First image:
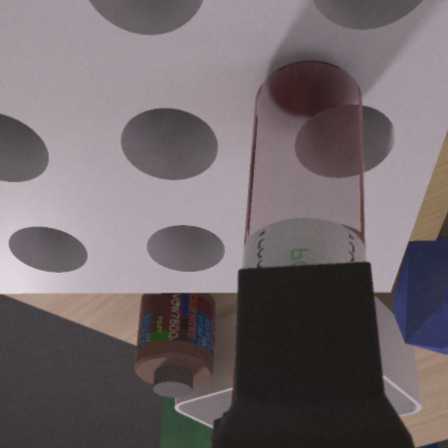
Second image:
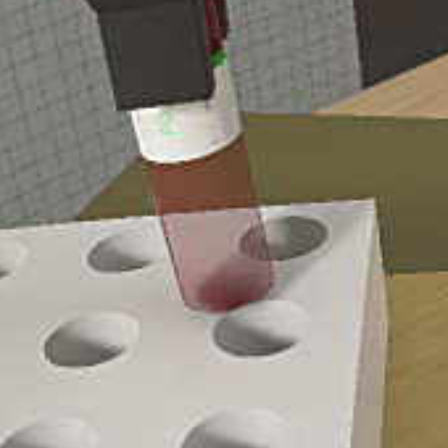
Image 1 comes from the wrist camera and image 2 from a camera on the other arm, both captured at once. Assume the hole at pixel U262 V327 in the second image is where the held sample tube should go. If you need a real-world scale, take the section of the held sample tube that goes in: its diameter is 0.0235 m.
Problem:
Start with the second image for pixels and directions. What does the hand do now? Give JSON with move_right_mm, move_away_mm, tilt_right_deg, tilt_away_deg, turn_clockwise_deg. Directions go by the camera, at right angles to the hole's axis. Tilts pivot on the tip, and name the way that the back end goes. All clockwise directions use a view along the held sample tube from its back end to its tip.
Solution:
{"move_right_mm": 6.1, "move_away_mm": -16.8, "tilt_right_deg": 3, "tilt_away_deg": 0, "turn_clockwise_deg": 0}
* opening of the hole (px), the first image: [344, 143]
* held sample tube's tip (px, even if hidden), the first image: [308, 102]
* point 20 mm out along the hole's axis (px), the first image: [349, 208]
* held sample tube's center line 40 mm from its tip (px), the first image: [303, 251]
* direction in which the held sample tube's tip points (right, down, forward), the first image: [0.08, -0.90, 0.43]
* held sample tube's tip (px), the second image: [229, 288]
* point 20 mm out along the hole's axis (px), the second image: [249, 254]
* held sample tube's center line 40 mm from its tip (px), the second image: [191, 142]
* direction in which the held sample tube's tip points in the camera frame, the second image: [0.10, 0.80, 0.60]
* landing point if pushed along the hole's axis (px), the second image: [230, 296]
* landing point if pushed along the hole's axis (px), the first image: [307, 95]
